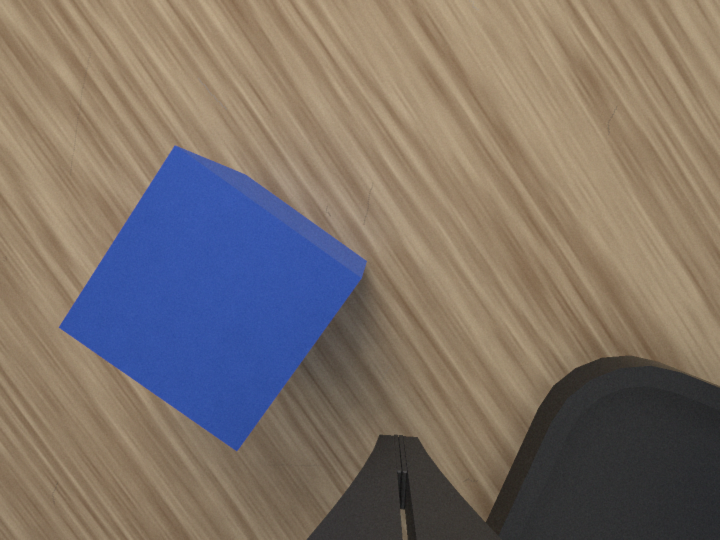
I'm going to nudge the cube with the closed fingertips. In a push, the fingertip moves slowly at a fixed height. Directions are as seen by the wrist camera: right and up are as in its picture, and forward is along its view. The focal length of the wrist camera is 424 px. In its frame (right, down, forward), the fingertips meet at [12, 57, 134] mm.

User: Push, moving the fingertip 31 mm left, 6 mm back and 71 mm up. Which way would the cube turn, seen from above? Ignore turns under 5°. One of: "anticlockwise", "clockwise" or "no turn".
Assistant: anticlockwise
